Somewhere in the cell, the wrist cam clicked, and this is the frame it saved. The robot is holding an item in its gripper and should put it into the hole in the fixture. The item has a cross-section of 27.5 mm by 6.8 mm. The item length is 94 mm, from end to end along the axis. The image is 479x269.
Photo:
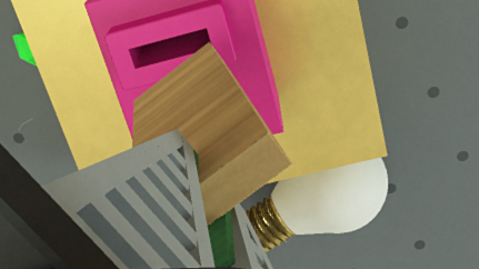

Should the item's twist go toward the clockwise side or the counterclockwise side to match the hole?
clockwise

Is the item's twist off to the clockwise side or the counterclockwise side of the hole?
counterclockwise

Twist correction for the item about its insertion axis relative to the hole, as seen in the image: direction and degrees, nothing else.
clockwise 21°

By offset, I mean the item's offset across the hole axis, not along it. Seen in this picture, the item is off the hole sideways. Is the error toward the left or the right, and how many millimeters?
Toward the right, 5.3 mm

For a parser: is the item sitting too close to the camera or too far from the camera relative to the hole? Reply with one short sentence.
It is too close to the camera.

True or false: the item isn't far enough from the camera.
True

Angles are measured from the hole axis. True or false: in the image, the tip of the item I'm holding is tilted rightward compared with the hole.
False

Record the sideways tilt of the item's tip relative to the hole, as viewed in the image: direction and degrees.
Left, 5°

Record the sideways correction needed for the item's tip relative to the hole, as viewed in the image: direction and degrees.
Right, 5°

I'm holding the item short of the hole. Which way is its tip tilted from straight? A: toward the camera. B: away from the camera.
B

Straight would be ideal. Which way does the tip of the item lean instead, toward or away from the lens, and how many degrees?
Away from the lens, 9°

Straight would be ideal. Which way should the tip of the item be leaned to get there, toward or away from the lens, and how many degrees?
Toward the lens, 9°
